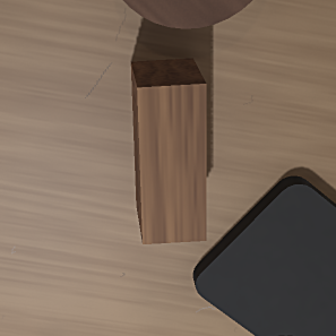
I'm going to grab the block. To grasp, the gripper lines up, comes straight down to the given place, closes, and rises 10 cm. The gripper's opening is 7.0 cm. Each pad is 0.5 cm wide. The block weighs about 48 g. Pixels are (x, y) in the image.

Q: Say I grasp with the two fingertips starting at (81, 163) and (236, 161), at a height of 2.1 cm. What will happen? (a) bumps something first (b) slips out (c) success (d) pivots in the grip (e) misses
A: c
